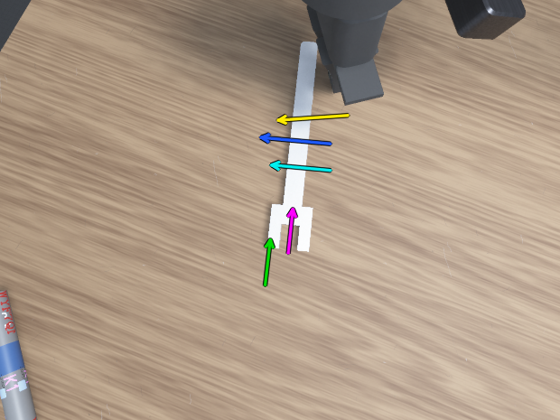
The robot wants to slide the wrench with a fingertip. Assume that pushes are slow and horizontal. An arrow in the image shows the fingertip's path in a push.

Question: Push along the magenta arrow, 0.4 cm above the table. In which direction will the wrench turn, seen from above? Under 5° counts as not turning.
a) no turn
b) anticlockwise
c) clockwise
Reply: a
